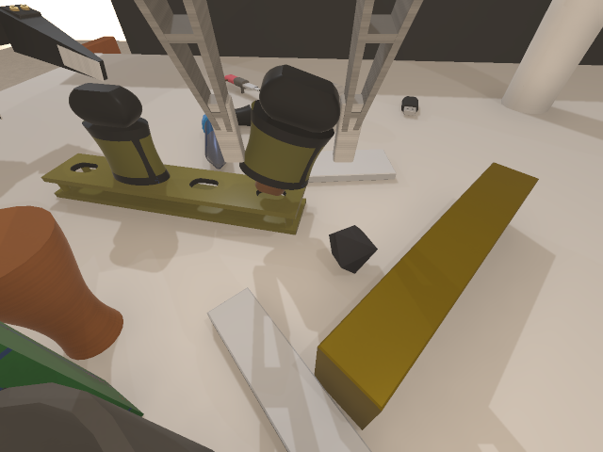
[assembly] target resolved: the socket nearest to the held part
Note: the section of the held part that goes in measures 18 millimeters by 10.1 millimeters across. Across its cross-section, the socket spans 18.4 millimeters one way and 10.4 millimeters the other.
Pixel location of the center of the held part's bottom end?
(269, 188)
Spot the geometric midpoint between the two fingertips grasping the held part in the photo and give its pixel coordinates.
(289, 157)
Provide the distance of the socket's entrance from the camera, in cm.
17.1 cm
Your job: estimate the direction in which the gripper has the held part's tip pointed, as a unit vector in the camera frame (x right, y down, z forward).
[-0.32, 0.52, 0.79]
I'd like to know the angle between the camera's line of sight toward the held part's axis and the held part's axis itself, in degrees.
42
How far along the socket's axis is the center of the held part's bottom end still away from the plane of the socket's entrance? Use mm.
5.5 mm
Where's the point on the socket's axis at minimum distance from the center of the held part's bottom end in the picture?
(270, 186)
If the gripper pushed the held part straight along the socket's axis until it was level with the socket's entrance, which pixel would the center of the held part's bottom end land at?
(270, 195)
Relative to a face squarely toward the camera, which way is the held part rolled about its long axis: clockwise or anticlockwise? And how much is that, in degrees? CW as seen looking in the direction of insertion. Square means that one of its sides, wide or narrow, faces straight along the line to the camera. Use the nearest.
8 deg anticlockwise
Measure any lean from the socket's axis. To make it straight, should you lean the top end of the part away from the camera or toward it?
away
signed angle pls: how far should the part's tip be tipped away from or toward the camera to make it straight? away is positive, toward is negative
-14°
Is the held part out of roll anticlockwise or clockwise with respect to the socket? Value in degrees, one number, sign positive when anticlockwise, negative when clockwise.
11
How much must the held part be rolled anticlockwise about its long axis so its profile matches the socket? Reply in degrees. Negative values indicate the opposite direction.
-11
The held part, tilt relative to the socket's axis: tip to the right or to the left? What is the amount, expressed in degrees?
17 deg left
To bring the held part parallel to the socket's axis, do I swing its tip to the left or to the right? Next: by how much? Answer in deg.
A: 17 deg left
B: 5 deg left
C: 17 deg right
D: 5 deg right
C
